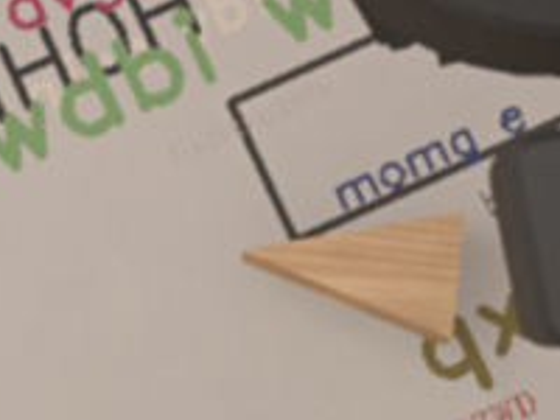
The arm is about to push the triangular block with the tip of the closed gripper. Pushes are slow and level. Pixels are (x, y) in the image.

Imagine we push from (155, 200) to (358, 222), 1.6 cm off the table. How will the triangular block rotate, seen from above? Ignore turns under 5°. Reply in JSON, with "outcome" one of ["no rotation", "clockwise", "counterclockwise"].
{"outcome": "no rotation"}
